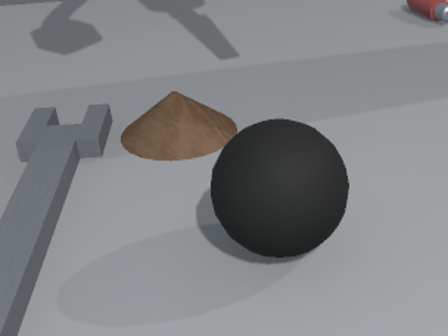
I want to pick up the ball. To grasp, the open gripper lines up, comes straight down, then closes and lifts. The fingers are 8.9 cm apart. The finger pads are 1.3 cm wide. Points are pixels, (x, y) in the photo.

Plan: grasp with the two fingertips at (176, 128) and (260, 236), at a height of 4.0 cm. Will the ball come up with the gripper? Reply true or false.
false
